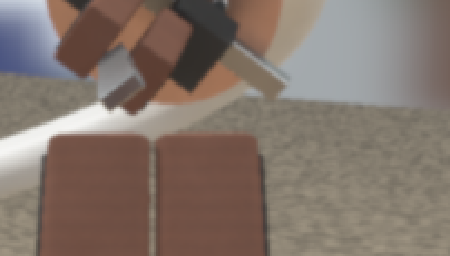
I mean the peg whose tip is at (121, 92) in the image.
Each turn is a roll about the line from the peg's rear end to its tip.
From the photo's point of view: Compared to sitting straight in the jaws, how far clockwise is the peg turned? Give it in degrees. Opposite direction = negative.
+16
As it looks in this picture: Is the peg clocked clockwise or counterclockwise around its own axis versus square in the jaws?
Clockwise
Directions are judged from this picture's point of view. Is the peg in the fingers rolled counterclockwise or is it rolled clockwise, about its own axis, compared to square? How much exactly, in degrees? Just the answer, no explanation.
Clockwise, 16 degrees
